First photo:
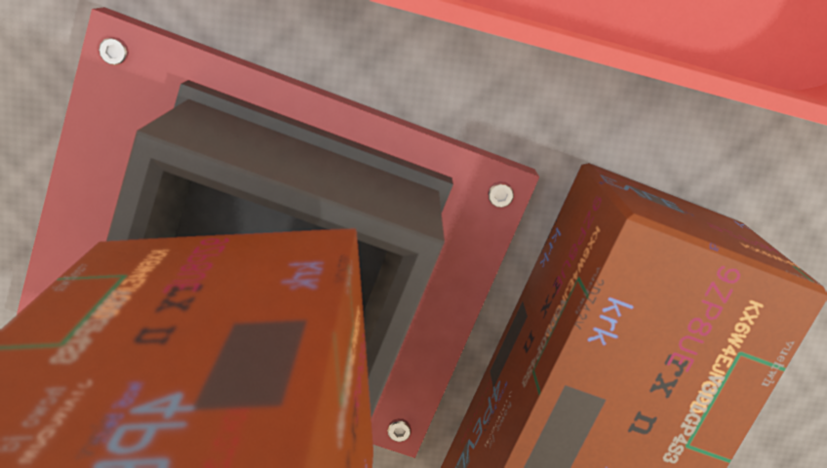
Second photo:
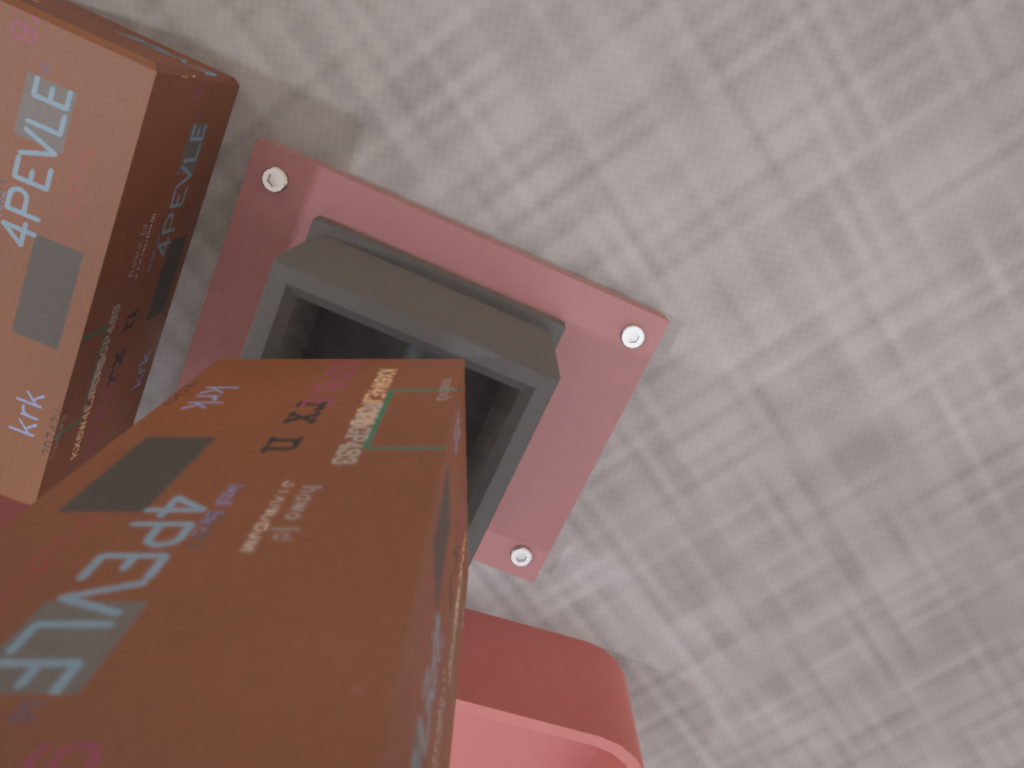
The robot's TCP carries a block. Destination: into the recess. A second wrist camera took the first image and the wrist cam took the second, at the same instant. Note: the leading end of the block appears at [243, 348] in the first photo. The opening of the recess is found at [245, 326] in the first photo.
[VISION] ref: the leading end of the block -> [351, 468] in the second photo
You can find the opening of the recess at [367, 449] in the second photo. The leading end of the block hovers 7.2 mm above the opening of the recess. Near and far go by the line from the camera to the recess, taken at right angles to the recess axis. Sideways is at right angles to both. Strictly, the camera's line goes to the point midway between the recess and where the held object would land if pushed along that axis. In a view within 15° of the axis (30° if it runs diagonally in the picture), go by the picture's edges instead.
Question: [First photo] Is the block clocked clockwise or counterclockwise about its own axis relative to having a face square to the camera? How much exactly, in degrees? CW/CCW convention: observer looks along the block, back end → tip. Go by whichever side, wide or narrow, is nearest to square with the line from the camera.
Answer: Counterclockwise, 27.8 degrees
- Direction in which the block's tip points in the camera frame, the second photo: [0.00, -0.32, 0.95]
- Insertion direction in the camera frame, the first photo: [0.00, -0.32, 0.95]
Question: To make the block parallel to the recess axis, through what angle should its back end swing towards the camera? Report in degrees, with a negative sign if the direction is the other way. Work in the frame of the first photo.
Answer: 0.0
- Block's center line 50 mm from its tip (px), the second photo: [235, 709]
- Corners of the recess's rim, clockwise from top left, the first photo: [159, 173], [403, 260], [322, 461], [96, 389]
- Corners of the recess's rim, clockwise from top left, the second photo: [294, 299], [520, 393], [431, 582], [221, 502]
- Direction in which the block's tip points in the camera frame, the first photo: [0.00, -0.32, 0.95]
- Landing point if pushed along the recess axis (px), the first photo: [253, 326]
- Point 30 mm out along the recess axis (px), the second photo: [322, 548]
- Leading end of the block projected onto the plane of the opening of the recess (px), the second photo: [360, 449]
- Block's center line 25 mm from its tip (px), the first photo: [200, 448]
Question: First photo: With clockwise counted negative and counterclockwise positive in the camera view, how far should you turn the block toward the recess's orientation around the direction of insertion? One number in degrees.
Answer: -23.9°
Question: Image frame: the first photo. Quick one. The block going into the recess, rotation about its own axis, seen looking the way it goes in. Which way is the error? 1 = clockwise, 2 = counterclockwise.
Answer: 2
